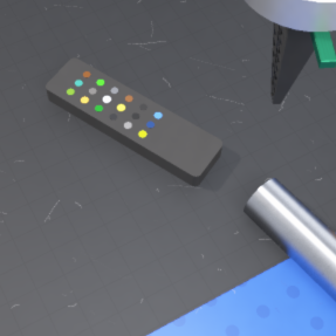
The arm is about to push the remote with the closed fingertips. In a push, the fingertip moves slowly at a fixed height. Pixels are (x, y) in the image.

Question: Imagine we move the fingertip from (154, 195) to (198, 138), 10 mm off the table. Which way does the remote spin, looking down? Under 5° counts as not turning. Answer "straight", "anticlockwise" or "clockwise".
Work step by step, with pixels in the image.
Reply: In the image, it goes mostly up.
The center of mass is at (132, 119).
The push's line passes right of the center of mass.
Pushing up, right of the center of mass, turns it counterclockwise.
Answer: anticlockwise
